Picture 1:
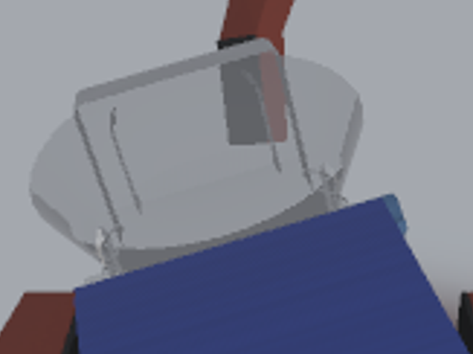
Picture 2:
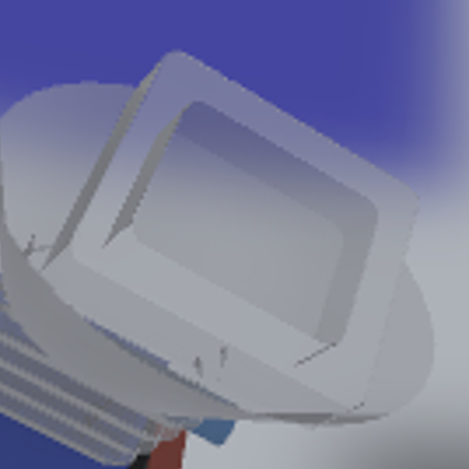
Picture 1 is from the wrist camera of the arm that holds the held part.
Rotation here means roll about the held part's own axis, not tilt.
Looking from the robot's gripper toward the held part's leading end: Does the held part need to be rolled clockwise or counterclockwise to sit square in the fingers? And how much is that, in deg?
clockwise, 14°
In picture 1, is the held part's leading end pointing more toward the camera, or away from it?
away
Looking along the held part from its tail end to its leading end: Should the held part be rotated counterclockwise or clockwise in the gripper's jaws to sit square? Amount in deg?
clockwise, 14°
